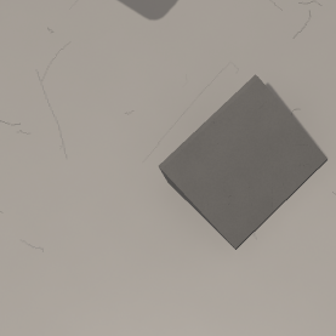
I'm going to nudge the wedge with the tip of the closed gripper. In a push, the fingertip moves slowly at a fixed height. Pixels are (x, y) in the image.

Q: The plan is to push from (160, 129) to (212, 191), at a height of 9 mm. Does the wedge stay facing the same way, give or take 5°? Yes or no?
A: No
